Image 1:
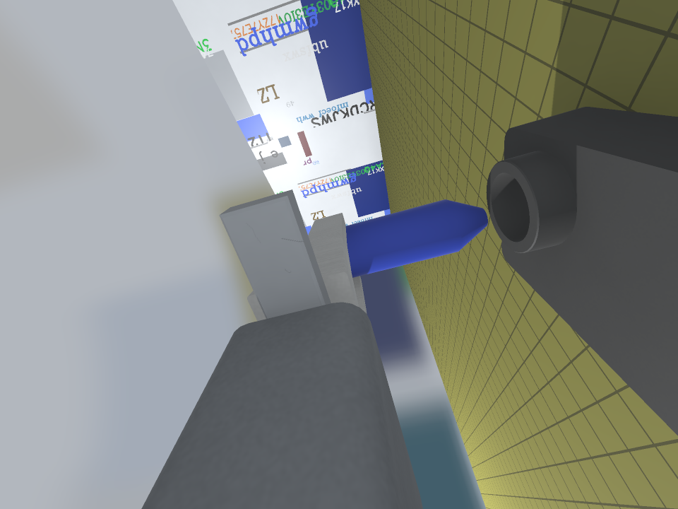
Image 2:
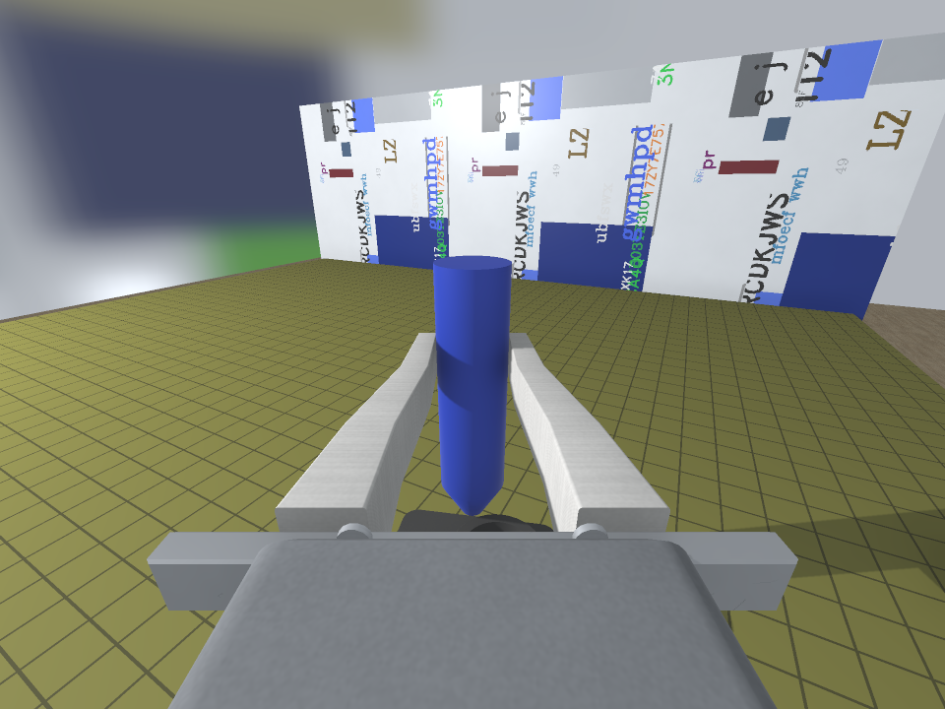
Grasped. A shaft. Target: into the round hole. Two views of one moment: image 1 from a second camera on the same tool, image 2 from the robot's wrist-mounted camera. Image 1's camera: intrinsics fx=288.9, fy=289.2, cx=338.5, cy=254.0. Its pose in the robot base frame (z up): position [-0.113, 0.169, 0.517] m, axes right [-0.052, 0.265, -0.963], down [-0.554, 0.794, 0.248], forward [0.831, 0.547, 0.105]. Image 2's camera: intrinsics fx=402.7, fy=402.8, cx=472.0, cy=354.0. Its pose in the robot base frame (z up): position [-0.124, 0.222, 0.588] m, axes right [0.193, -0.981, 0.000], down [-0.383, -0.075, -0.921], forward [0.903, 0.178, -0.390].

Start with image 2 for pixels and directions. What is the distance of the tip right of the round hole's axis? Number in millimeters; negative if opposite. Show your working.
Tip at x=472, y=507, round hole at x=497, y=550
Gap along the axis ≈ 1.1 mm
Pushed straight in, it lands at x=472, y=509
Its miss has a component of 25.7 px left
Scale that way ≈ 2.47 px/mm
Offset = 25.7 / 2.47 = 10.4 mm
=> -10.4
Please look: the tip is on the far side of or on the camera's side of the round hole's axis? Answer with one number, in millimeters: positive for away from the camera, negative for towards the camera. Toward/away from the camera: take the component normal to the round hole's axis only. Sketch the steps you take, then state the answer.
Image 2: tip at x=472, y=507, round hole at x=497, y=550
Image 1: tip at x=483, y=217, round hole at x=508, y=208
Let g be the gap along the axis, d the offset away from image 2's camera, and s the offset to the right in image 2
s ≈ -10.4 mm
In image 2 it looks 15.7 mm out along the axis: 0.66 g + 0.75 d + 0.03 s = 15.7
In image 1 it looks 10.7 mm out along the axis: 0.9 g + 0.39 d - 0.17 s = 10.7
Solving: g = 1.1 mm, d = 20.4 mm
=> 20.4
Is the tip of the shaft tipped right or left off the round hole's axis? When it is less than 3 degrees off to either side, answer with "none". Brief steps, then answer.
Tip at x=472, y=507
50 mm back along its center line: x=472, y=405
If it were straight, that would be at x=472, y=405
The difference has a component of 0.0 px right
At about 2.63 px/mm, that's 0.0 / 2.63 = 0.0 mm
Its rear end leans asin(0.0 / 50) = 0° that way
=> none
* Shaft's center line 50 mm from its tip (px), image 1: x=380, y=243
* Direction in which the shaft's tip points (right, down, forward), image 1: [0.96, -0.25, -0.11]
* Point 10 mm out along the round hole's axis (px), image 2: x=498, y=530
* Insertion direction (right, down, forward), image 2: [0.00, 0.92, 0.39]
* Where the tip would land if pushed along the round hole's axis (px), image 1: x=485, y=216
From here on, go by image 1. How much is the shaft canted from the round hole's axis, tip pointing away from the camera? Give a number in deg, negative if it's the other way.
0
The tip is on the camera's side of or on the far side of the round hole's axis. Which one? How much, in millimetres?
Far side, 22.8 mm
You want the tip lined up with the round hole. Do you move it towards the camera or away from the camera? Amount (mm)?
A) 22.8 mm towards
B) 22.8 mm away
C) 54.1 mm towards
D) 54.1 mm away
A
